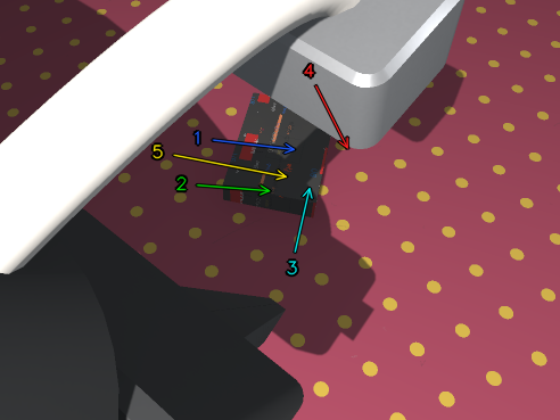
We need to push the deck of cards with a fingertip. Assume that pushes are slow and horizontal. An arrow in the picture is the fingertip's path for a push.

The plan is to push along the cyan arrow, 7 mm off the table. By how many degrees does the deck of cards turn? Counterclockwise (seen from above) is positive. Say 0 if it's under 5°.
14
